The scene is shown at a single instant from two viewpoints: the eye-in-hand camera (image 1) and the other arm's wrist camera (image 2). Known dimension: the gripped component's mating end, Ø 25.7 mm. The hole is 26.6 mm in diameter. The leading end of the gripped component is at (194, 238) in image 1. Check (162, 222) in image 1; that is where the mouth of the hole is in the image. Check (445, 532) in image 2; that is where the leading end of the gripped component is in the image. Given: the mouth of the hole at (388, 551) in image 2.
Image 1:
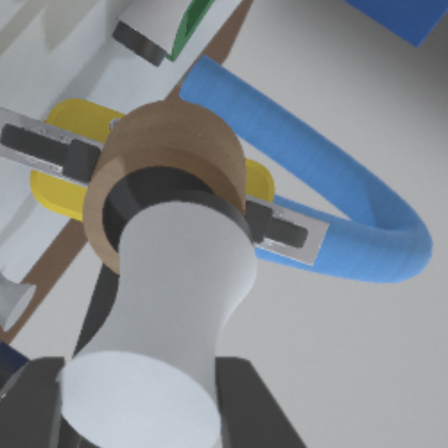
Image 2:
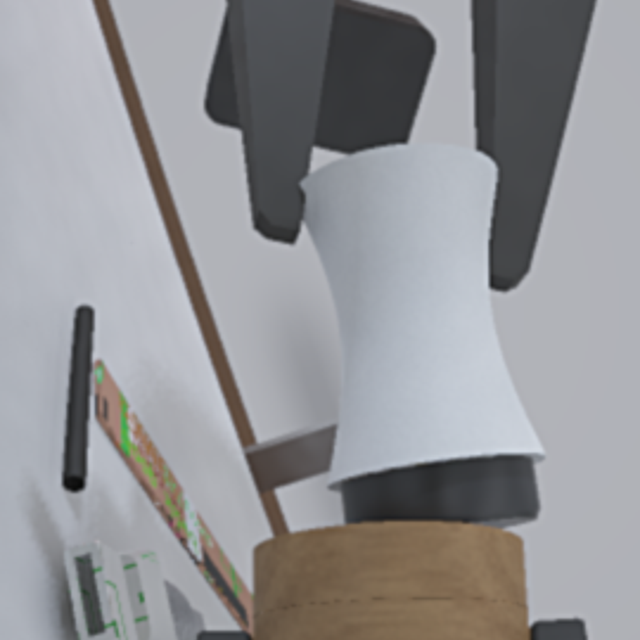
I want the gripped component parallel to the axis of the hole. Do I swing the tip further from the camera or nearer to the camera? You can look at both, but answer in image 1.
further
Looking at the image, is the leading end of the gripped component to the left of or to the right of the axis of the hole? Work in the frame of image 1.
right
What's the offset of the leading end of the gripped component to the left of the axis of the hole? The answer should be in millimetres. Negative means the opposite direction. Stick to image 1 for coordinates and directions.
-7.4
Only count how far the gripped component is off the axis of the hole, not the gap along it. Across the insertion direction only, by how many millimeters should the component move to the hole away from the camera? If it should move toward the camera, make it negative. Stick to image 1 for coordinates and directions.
-1.2 mm
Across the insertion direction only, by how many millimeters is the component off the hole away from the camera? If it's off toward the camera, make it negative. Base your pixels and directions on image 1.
+1.2 mm
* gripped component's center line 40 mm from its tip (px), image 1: (148, 374)
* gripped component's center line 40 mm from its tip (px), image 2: (404, 244)
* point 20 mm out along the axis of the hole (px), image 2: (383, 405)
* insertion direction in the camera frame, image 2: [0.03, 0.91, -0.41]
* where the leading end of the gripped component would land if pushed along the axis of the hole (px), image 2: (445, 549)
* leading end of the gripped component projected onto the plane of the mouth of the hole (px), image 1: (195, 232)
